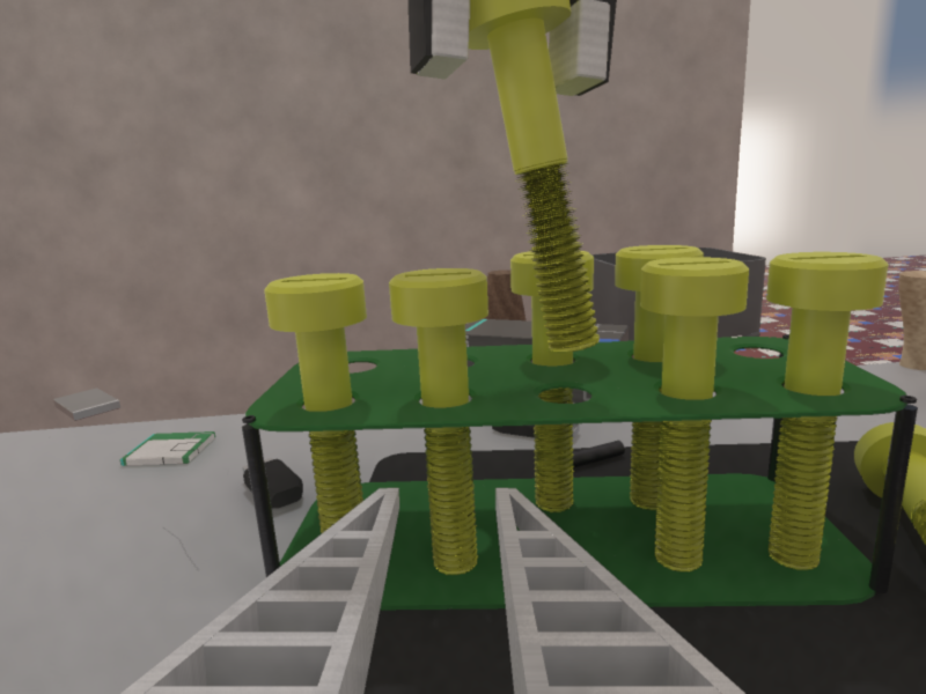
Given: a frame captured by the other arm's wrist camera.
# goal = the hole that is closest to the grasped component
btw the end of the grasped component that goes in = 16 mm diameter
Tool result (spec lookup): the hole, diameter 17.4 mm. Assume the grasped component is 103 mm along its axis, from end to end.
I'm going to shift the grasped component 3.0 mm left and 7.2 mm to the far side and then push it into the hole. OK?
No. Tilt the grasped component's back end 10° right, pivoting on its bottom. Then make that move, and push it straight in.
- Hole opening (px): (564, 392)
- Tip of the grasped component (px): (574, 345)
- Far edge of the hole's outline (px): (564, 383)
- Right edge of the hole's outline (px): (592, 392)
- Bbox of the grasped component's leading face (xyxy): [550, 338, 598, 352]
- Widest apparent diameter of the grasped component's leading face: 48 px
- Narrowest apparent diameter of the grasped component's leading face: 12 px
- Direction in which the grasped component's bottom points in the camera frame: [0.22, 0.95, 0.21]
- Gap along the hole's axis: 17.8 mm
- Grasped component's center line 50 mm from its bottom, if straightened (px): (574, 174)
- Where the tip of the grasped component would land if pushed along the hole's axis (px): (574, 400)
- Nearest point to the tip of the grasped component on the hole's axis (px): (564, 339)
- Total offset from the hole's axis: 7.8 mm
